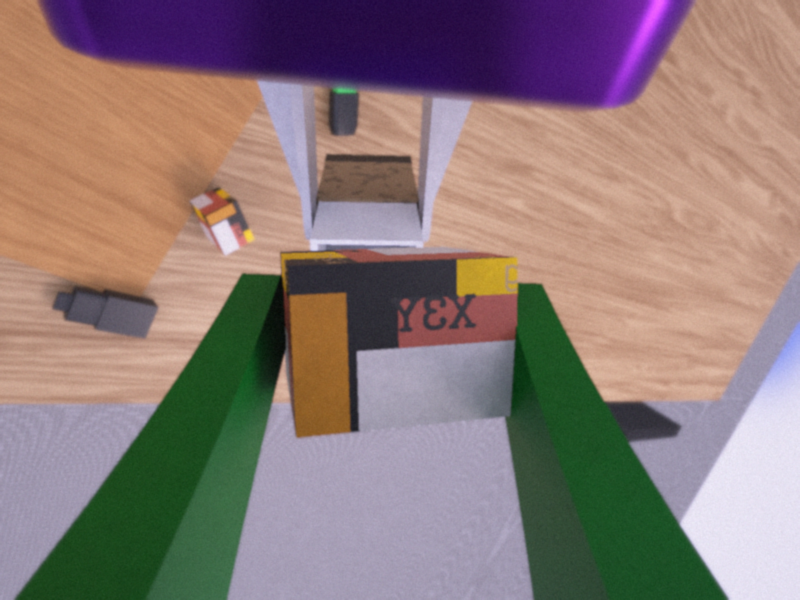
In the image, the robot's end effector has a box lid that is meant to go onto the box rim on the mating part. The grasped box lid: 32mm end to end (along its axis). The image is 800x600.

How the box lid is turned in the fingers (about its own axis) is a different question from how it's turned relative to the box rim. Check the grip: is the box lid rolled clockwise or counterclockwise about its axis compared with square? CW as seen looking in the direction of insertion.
Counterclockwise

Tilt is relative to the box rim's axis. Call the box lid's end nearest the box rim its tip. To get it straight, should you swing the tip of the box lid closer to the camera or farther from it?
closer

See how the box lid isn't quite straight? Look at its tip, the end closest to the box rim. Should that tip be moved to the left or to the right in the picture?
Right

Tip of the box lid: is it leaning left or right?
Left.

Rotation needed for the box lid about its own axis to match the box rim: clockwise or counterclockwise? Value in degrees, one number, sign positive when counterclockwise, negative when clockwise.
0

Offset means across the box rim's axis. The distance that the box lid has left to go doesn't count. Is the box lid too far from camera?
No

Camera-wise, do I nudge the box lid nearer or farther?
farther
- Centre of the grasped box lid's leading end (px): (365, 308)
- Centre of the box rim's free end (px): (366, 275)
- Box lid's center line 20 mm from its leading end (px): (389, 328)
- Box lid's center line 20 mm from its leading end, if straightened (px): (364, 375)
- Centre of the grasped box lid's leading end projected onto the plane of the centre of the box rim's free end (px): (367, 239)
